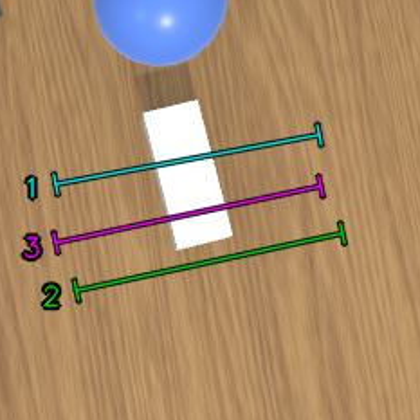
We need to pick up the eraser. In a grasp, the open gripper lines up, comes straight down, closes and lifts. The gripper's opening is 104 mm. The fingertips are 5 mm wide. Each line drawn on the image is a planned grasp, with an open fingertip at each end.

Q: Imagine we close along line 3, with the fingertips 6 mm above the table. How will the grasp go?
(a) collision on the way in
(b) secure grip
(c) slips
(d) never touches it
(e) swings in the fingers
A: b
